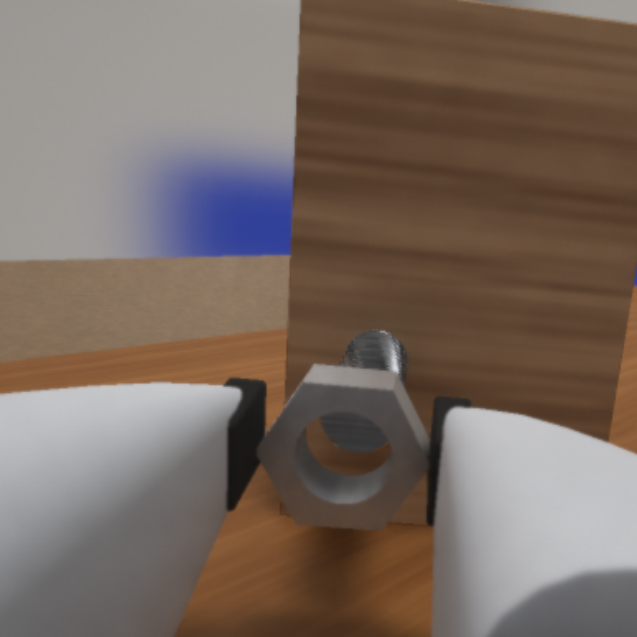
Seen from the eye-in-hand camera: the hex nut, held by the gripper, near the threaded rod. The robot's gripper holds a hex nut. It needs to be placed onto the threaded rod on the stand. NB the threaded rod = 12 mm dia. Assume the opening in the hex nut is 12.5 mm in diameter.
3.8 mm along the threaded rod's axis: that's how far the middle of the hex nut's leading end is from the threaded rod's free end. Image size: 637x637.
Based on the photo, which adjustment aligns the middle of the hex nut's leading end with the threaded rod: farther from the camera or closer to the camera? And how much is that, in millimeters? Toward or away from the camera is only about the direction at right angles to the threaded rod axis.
1.5 mm closer

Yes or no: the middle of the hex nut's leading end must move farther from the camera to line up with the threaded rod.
No

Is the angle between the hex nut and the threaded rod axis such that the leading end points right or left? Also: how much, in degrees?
0°
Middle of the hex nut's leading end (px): (351, 434)
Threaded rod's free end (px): (359, 417)

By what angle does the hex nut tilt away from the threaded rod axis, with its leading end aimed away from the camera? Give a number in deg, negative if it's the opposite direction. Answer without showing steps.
0
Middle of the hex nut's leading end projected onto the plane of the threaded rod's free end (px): (353, 425)

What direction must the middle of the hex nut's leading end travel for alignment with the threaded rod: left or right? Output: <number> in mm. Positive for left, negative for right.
-0.4
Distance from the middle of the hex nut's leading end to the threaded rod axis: 1.6 mm
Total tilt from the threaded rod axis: 0°
